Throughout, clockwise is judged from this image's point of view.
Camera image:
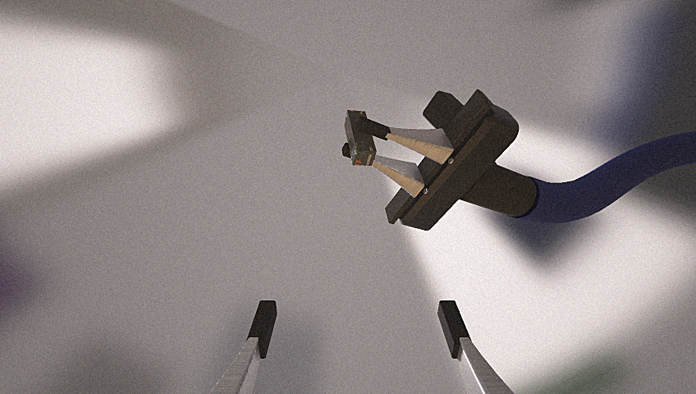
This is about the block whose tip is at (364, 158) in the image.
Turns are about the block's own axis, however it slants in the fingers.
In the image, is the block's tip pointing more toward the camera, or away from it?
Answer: Toward
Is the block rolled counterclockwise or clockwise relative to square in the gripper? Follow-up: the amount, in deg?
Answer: 17° counterclockwise
